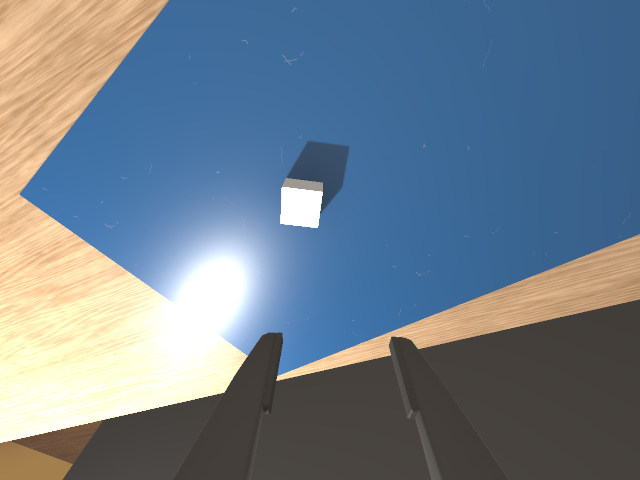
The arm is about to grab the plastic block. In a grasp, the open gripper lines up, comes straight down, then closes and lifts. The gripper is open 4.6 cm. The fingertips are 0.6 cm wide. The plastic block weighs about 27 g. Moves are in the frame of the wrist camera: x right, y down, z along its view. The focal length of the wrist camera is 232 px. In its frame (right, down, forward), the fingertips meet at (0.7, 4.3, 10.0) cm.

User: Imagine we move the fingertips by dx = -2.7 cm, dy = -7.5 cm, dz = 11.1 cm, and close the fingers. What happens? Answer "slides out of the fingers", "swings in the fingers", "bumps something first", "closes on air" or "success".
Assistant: success

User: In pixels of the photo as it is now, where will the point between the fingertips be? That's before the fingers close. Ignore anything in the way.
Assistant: (298, 203)

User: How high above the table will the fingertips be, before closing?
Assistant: 1.7 cm

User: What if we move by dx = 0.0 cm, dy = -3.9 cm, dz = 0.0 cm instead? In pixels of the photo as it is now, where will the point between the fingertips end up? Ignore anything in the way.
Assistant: (336, 248)

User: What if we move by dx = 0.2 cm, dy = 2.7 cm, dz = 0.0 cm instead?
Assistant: (340, 402)

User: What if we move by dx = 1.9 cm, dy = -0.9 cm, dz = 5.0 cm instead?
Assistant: (359, 292)

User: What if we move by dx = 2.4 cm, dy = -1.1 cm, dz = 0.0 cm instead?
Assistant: (391, 314)

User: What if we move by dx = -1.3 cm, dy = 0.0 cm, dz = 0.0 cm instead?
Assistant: (305, 338)

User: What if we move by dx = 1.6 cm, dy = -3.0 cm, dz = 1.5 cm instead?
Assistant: (367, 264)

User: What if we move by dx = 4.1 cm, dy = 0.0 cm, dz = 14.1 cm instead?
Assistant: (366, 280)
